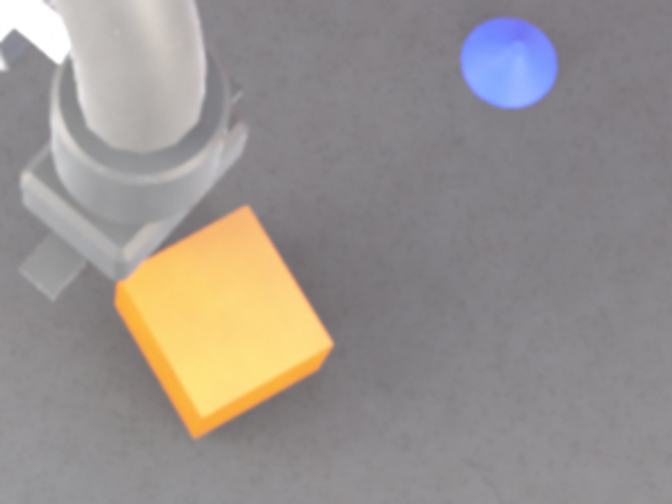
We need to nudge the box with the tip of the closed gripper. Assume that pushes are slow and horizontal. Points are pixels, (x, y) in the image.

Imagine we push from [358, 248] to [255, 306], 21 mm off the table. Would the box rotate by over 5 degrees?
No
